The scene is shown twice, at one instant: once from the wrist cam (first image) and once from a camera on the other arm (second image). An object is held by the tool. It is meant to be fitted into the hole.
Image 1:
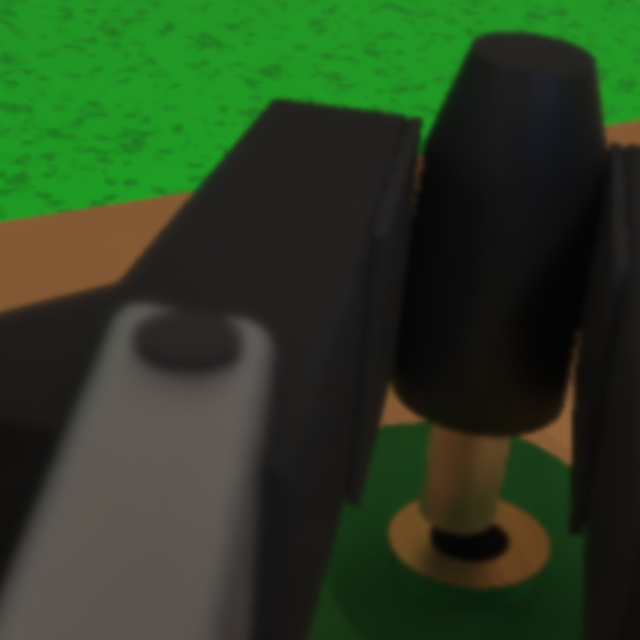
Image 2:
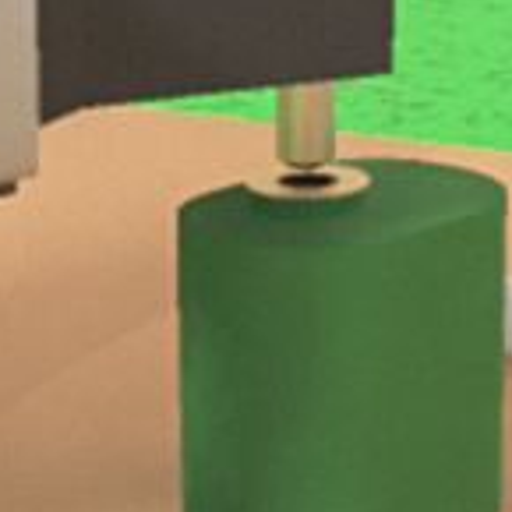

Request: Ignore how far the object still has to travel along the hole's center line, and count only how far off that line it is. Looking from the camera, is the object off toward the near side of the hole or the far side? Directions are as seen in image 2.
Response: Far side
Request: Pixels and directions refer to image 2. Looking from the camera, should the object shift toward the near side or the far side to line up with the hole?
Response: Near side
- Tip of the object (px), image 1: [455, 519]
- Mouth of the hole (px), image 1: [469, 539]
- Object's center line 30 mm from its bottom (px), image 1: [521, 127]
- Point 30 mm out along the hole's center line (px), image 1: [523, 146]
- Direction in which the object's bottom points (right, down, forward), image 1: [-0.13, 0.92, 0.36]
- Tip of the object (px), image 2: [305, 163]
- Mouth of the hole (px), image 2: [307, 180]
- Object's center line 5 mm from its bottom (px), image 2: [304, 110]
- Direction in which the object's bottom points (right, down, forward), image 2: [0.03, 0.92, 0.40]
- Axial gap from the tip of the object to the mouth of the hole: 1.3 mm
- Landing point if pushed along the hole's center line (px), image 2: [305, 177]
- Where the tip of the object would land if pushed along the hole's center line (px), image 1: [453, 534]
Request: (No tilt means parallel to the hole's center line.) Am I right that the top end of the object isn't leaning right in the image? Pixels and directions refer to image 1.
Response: No
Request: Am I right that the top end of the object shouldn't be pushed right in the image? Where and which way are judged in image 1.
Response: Yes
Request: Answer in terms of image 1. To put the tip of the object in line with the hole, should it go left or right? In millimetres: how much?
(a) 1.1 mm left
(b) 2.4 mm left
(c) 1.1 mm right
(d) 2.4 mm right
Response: c
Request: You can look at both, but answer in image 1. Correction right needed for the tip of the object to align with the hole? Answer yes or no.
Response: Yes
